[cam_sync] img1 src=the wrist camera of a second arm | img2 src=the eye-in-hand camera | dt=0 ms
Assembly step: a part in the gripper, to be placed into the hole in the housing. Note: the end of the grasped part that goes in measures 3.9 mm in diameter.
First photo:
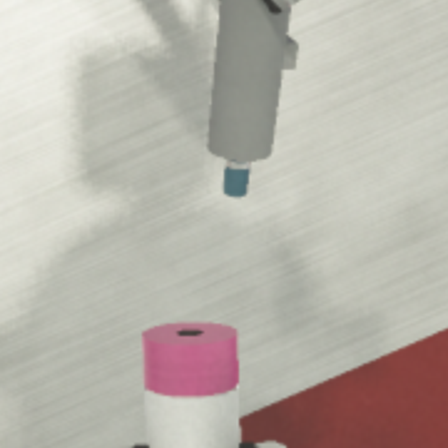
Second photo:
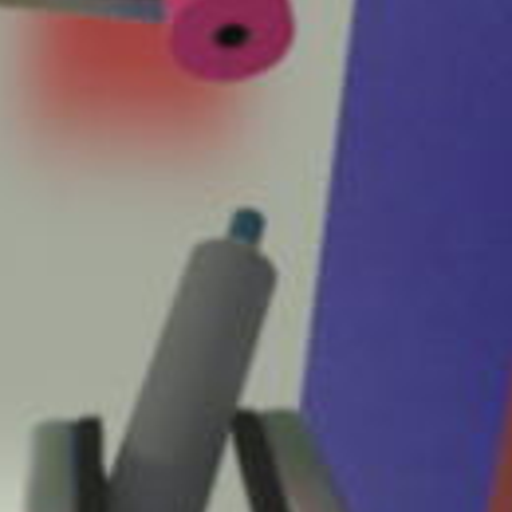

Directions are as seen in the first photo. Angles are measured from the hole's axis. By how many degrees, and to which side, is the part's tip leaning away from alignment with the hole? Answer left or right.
6 degrees, left
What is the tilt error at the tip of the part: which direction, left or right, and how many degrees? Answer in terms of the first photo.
Left, 6°
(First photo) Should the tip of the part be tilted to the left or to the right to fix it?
The tip should be tilted to the right.
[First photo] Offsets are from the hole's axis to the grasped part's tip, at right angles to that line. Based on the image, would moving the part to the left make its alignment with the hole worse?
No
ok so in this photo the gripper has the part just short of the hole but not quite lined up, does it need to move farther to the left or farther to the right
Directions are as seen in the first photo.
farther to the left
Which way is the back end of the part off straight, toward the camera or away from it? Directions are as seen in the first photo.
Toward the camera, by 21°.
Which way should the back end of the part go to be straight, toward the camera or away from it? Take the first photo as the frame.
Away from the camera, by 21°.
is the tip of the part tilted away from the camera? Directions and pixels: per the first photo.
yes
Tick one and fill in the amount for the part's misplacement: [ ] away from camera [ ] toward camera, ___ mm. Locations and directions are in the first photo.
Away from camera, 1.7 mm
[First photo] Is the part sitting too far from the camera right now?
Yes
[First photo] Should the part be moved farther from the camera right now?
No
